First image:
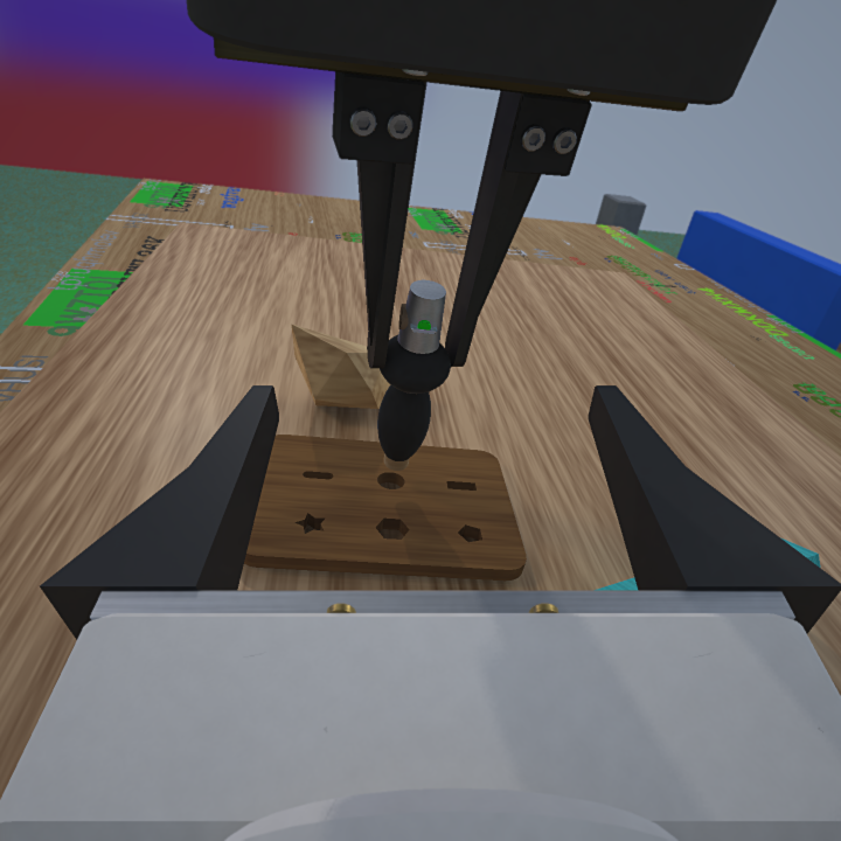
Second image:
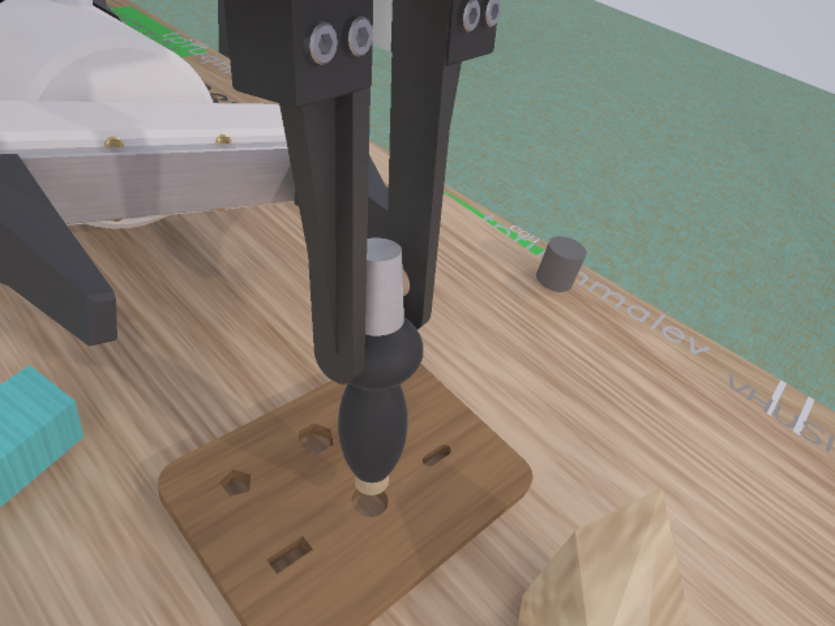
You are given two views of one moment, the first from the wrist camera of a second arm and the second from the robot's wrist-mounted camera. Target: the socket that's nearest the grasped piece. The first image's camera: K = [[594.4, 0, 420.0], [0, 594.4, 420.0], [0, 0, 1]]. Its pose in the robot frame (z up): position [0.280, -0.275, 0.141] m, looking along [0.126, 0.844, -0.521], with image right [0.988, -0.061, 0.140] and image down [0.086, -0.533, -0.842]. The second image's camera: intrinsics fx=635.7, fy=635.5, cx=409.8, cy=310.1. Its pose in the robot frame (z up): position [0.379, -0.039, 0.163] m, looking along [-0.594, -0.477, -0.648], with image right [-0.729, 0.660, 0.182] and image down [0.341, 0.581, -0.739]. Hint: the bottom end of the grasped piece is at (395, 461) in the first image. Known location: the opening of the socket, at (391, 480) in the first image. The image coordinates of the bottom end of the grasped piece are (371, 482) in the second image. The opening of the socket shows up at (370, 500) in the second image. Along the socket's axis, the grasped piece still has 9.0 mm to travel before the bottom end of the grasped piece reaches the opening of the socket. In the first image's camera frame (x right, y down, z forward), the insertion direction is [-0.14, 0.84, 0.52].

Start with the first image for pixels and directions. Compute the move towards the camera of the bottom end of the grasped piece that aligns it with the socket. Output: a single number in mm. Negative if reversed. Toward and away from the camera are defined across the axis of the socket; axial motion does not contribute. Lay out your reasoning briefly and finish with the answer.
The first image: tip at (395, 461), socket at (391, 480)
The second image: tip at (371, 482), socket at (370, 500)
Let g be the gap along the axis, d the offset away from the first image's camera, and s the offset to the right in the first image
s ≈ 0.8 mm
In the first image it looks 6.9 mm out along the axis: 0.79 g + 0.61 d = 6.9
In the second image it looks 4.6 mm out along the axis: 0.54 g - 0.59 d - 0.61 s = 4.6
Solving: g = 9.0 mm, d = -0.4 mm
Answer: -0.4

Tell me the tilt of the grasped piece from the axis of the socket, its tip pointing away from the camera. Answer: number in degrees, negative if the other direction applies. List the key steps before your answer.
If it were straight, the grasped piece would be seen about 54° from end-on
It's seen about 44° from end-on
Its back end leans 54 - 44 = 10° closer to the camera, so its tip points farther from the camera
Answer: 10

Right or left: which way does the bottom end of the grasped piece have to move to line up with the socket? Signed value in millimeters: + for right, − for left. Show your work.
Tip at (395, 461), socket at (391, 480)
Gap along the axis ≈ 9.0 mm
Pushed straight in, it lands at (393, 481)
Its miss has a component of 2.2 px right
Scale that way ≈ 2.7 px/mm
Offset = 2.2 / 2.7 = 0.8 mm
Answer: -0.8
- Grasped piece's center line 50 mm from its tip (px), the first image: (416, 350)
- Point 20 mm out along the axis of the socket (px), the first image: (397, 435)
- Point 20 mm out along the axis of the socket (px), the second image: (380, 458)
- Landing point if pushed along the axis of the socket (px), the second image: (366, 500)

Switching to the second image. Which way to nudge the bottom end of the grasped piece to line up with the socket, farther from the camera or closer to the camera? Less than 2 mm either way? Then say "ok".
ok

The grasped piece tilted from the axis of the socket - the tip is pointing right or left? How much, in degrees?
Right, 9°

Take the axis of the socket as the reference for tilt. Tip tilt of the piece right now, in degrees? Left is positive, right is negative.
-9°
